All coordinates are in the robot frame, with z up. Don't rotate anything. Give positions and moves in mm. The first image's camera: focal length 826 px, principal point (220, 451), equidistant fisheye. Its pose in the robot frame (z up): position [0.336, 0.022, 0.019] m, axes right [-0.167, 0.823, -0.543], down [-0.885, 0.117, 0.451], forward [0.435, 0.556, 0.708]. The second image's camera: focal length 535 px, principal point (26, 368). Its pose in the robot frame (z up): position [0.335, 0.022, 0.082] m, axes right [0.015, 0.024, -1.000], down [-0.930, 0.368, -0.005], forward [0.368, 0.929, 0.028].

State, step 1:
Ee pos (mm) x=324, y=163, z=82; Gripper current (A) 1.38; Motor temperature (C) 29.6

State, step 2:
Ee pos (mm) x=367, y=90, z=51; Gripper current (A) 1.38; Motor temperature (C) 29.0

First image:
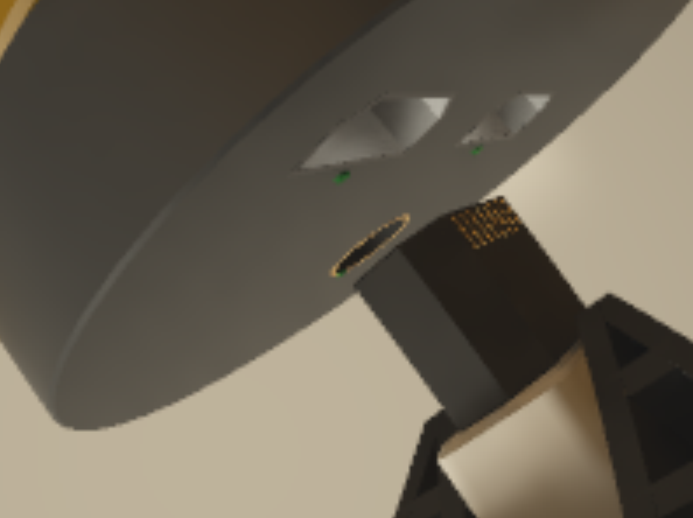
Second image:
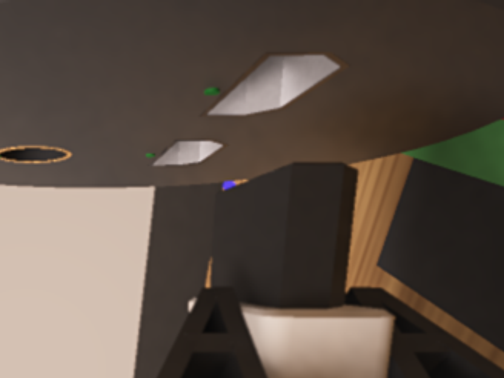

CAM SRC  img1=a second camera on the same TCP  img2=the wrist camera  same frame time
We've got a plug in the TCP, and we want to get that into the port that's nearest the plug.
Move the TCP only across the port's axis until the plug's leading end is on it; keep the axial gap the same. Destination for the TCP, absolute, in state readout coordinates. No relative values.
x=370, y=95, z=51

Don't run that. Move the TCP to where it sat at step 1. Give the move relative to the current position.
x=-43, y=73, z=31
